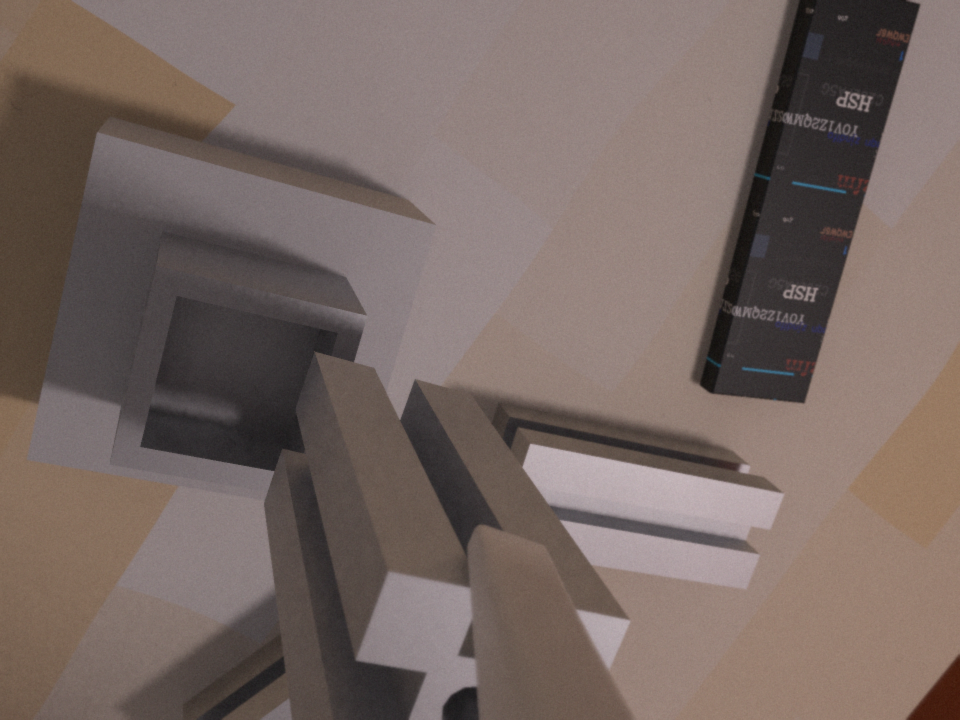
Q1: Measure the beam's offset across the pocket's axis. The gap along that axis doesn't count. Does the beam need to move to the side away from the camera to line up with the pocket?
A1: No

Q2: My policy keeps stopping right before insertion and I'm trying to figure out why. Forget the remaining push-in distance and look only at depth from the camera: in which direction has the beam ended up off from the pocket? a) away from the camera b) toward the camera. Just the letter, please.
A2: a

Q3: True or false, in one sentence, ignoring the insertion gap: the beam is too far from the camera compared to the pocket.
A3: True, it is too far from the camera.

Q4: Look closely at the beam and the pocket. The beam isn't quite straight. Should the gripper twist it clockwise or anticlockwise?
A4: anticlockwise

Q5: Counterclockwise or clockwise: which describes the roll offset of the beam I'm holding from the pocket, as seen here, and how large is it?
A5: Clockwise, 3°.

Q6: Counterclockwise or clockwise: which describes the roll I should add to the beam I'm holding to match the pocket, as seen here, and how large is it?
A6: Counterclockwise, 3°.

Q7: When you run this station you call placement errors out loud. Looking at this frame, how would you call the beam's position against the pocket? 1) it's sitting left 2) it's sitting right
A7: 2

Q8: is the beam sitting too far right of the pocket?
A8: yes

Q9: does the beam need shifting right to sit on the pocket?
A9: no
